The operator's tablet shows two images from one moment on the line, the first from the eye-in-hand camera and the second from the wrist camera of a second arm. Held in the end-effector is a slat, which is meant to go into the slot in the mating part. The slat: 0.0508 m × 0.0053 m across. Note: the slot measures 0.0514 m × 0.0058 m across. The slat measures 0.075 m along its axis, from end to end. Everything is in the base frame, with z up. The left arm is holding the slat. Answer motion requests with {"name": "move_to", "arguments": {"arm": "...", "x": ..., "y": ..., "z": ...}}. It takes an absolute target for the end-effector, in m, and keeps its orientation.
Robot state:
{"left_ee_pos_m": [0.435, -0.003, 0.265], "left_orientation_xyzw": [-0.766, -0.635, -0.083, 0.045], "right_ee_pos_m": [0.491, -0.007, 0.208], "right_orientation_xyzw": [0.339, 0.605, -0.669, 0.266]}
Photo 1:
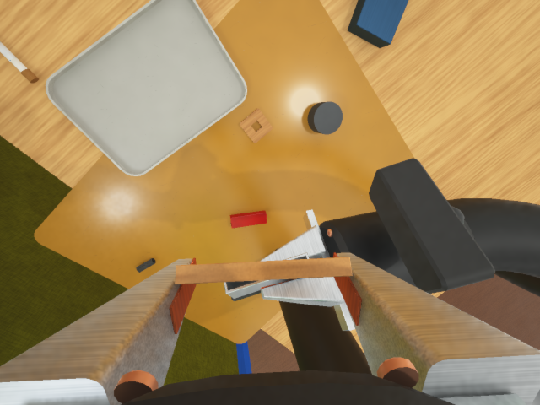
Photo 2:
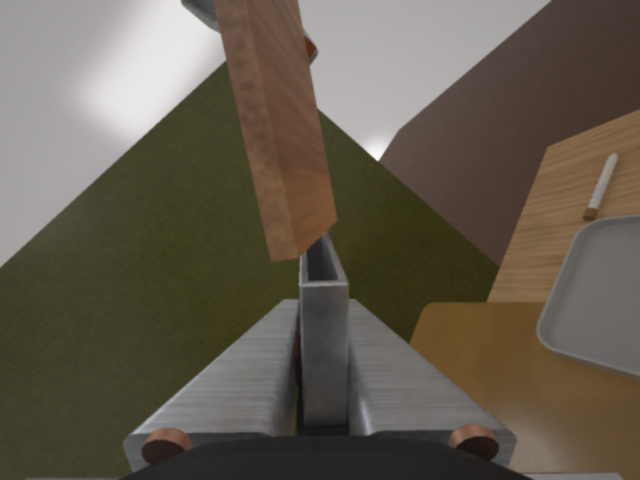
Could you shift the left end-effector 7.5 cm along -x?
{"name": "move_to", "arguments": {"arm": "left", "x": 0.360, "y": -0.003, "z": 0.265}}
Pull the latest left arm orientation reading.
[-0.766, -0.635, -0.083, 0.045]
